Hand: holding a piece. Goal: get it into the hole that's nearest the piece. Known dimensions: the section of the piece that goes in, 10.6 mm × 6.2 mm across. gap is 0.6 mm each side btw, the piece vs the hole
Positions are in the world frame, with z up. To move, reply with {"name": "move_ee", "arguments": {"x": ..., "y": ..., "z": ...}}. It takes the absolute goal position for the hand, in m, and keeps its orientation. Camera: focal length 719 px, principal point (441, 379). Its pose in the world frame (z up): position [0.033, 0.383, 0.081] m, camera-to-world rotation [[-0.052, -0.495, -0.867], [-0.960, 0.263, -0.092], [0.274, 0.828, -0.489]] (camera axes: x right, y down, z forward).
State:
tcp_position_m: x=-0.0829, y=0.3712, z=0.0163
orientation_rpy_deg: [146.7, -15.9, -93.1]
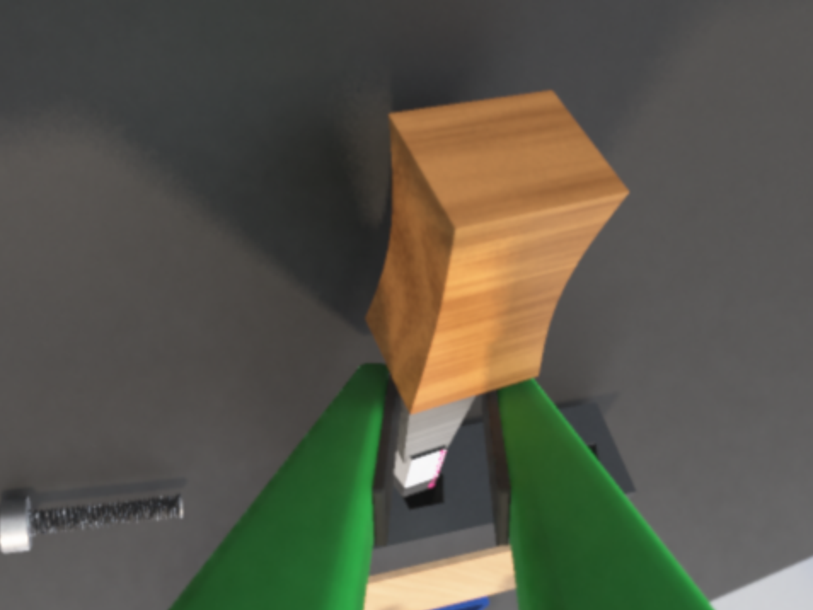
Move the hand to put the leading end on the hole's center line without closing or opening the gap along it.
{"name": "move_ee", "arguments": {"x": -0.0838, "y": 0.3671, "z": 0.0154}}

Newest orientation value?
[146.7, -15.9, -93.1]

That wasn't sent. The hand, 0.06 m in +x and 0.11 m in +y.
{"name": "move_ee", "arguments": {"x": -0.0229, "y": 0.4812, "z": 0.0163}}
